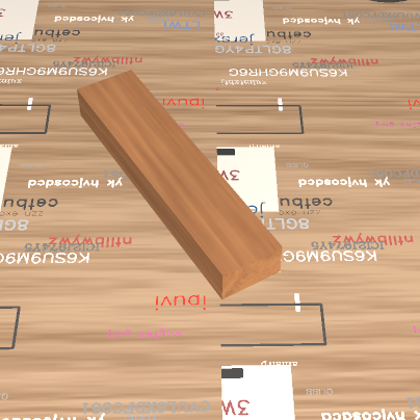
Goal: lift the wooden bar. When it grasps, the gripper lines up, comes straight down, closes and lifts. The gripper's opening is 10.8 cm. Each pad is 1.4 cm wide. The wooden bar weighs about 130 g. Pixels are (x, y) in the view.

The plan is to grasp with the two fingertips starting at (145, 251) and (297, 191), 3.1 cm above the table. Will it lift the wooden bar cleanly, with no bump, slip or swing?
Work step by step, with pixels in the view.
Way in: clear.
Between the pads: nothing. They close 0.6 cm short of it.
Answer: No
